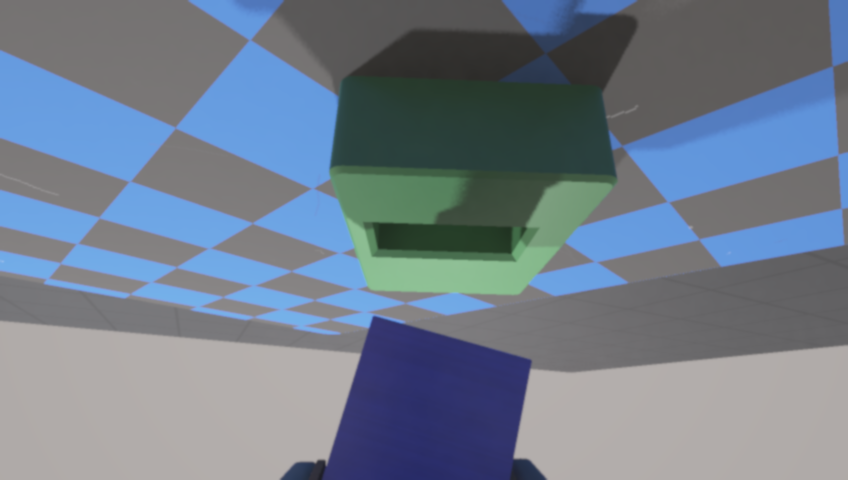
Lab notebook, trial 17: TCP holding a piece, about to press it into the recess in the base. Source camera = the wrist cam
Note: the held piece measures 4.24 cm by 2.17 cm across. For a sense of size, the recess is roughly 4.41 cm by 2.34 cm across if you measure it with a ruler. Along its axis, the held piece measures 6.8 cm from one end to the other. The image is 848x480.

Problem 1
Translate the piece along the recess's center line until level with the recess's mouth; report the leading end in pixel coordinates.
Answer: (448, 248)
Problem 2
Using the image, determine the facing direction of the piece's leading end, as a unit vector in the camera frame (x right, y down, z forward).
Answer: [0.27, -0.92, 0.29]
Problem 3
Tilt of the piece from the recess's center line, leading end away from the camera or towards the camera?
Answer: Towards
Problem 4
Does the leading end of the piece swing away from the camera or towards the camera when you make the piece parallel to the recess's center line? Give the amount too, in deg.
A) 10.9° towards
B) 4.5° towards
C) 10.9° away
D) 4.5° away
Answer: D
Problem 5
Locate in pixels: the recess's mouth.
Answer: (447, 243)
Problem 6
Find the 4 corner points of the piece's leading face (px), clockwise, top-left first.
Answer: (372, 314), (532, 359), (513, 361), (380, 323)
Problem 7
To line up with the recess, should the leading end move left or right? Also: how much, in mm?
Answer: 0 mm
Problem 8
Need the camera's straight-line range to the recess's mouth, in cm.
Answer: 12.7 cm
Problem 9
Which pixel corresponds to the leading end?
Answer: (448, 339)
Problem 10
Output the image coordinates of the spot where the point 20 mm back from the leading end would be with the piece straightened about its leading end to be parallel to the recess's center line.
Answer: (448, 416)
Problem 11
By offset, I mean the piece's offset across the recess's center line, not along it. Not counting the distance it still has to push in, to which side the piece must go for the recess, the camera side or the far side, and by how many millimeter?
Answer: To the camera side, 4 mm.
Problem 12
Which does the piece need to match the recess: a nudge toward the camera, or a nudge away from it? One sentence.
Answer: It needs a nudge toward the camera.
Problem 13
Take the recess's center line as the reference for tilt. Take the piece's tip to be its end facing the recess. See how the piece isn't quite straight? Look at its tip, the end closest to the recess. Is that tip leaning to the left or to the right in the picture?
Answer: Right
